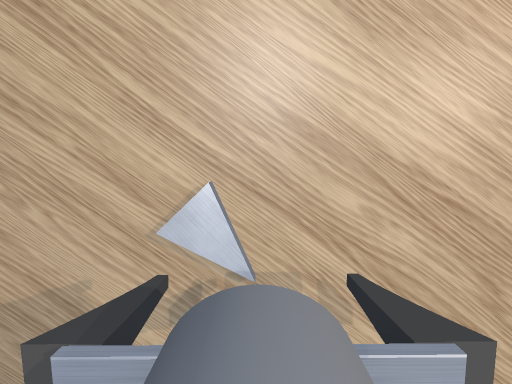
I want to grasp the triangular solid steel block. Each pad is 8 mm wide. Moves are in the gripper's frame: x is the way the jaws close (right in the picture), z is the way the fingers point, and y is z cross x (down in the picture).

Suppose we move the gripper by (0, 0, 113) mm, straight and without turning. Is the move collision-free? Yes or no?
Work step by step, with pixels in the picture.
Path of the gripper's tip: (257, 280) to (257, 230)
Height above the table: 99 mm to -14 mm
After 83 mm, a finger hits the triangular solid steel block at (194, 235).
Answer: No

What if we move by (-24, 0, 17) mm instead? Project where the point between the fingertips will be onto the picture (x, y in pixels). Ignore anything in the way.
(219, 268)

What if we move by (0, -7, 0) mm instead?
(257, 268)

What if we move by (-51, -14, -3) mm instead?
(163, 258)

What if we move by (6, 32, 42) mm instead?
(265, 297)

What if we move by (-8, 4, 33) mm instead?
(245, 264)

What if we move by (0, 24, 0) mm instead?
(257, 319)

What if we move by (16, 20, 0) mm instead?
(285, 313)

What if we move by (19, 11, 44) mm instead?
(283, 268)
